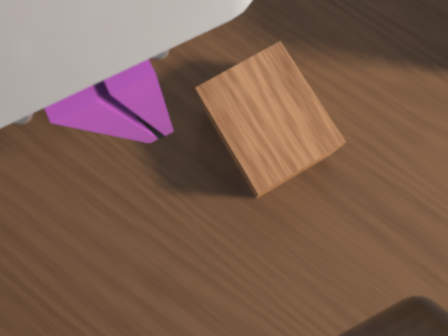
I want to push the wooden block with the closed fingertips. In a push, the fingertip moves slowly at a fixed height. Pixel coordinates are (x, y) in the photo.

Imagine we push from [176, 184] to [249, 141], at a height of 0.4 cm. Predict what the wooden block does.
It slides along with almost no turn.

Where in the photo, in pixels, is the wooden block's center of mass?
[267, 123]
